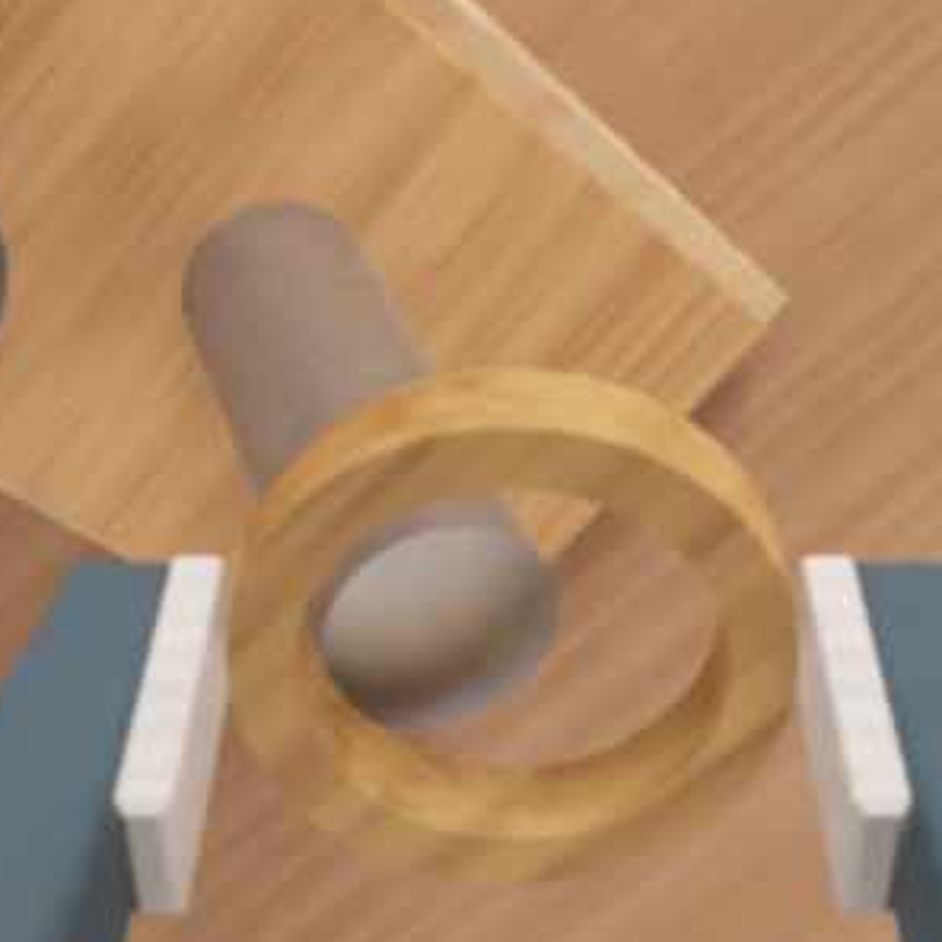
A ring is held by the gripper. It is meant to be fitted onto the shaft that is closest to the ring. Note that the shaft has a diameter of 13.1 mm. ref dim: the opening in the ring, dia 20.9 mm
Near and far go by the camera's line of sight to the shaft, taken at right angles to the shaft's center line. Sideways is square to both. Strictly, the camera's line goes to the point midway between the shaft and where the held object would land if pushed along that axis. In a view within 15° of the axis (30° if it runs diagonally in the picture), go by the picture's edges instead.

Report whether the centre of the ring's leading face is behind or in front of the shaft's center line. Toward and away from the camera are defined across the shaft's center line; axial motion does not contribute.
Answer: in front
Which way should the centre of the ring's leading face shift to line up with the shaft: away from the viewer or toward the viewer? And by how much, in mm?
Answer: away, 2.9 mm
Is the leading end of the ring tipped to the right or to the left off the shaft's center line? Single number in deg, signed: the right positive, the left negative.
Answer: 16
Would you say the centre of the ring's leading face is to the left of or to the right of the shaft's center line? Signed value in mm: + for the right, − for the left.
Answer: 3.8
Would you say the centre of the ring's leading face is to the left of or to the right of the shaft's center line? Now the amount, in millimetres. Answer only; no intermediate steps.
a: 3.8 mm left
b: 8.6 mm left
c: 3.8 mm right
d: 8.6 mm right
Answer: c
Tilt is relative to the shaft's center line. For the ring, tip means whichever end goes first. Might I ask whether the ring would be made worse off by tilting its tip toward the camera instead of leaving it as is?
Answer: No
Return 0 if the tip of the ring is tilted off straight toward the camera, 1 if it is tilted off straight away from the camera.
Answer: 1
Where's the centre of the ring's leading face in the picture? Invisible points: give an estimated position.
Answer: (512, 607)
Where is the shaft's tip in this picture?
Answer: (442, 632)
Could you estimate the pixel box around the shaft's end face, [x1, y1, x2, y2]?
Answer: [321, 527, 559, 729]
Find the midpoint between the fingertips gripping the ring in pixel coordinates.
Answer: (512, 607)
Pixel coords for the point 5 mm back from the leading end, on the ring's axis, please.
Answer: (512, 668)
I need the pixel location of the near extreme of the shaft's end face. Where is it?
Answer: (395, 544)
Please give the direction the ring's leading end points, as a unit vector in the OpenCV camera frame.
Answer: [0.00, -0.61, 0.79]
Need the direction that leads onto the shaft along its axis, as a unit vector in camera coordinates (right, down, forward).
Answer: [-0.31, -0.59, 0.74]
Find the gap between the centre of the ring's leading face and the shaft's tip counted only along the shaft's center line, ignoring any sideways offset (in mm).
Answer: 4.2 mm
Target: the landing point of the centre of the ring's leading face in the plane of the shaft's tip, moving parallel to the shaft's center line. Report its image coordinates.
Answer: (487, 560)
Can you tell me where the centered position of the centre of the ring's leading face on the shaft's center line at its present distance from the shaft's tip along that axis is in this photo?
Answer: (466, 680)
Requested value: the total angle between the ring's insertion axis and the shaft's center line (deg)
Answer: 18°
